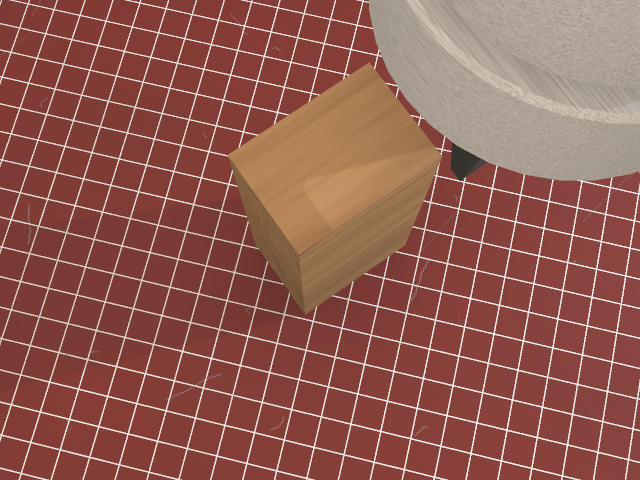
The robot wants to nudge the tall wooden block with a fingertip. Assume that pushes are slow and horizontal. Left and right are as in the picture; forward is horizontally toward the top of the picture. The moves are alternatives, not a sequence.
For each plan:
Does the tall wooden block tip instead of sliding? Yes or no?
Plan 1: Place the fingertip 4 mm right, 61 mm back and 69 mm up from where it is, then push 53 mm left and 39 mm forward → Yes
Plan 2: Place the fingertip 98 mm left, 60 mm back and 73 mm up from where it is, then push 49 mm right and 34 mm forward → Yes
